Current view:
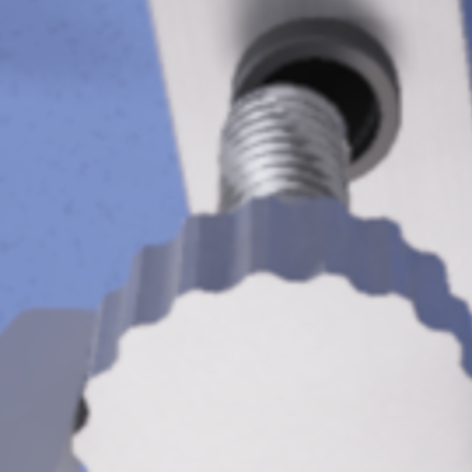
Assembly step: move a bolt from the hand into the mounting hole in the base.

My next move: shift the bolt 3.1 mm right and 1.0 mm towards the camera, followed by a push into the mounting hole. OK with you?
Not yet. Tilt the bolt's back end 2 degrees left, pivoting on its tip. Then make that move, and push it straight in.
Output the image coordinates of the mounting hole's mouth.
[315, 116]
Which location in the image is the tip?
[282, 138]
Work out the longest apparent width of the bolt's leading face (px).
124 px
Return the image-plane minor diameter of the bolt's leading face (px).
107 px
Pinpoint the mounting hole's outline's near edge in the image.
[317, 56]
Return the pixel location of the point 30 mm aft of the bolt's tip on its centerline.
[284, 372]
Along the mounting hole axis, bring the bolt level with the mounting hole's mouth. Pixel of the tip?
[282, 124]
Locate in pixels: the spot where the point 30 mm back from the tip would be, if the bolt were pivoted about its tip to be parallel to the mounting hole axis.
[269, 361]
